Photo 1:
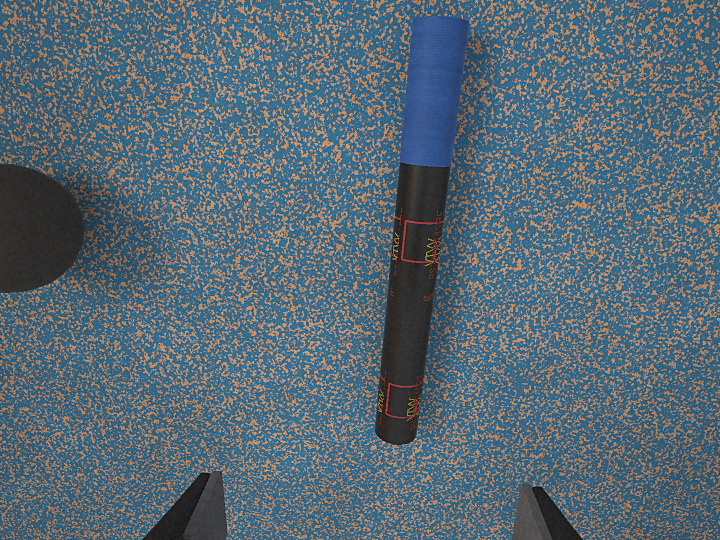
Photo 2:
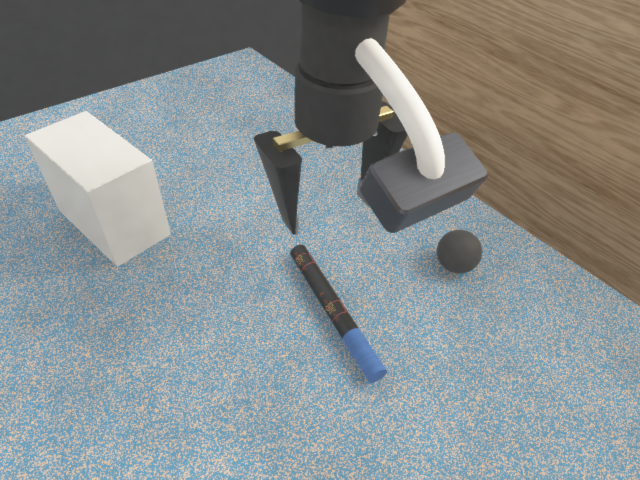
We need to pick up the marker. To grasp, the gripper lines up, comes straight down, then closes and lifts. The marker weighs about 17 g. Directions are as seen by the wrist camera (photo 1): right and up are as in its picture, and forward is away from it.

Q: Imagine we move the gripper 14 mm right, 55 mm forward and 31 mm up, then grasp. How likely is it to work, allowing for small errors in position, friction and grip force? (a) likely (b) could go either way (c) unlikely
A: c
